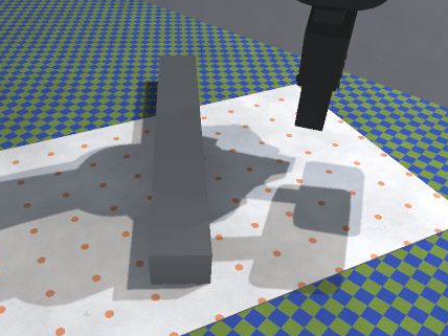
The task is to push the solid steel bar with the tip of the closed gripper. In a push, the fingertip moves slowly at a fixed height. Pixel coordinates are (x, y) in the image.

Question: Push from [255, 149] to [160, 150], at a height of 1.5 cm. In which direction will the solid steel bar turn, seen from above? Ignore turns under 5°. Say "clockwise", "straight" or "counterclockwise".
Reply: clockwise
